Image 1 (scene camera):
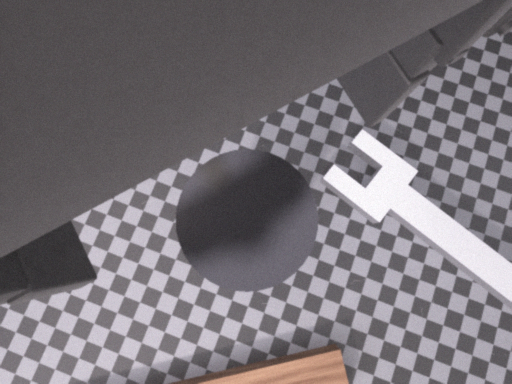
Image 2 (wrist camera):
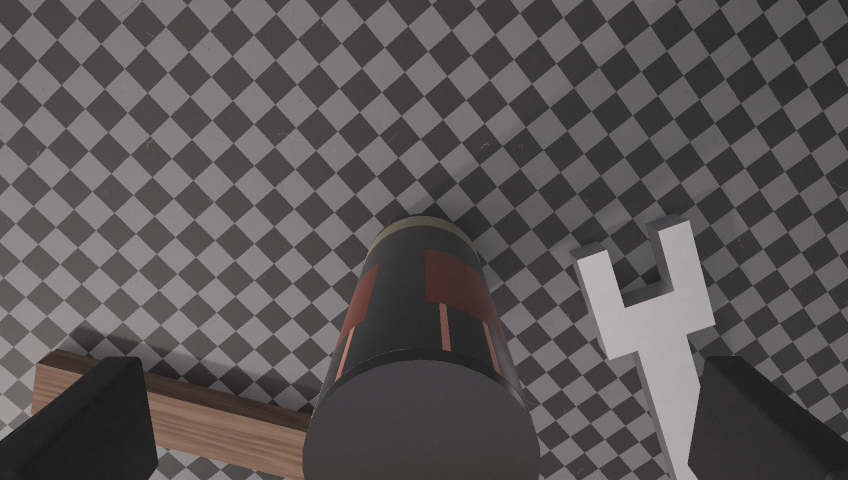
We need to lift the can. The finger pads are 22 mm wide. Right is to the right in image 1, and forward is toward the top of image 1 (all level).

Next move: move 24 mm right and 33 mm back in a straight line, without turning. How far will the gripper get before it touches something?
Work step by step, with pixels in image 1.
Path of the gripper's tip: [222, 169] to [291, 264]
Height above the table: 141 mm to 141 mm
Nothing is in the way.
Answer: All the way
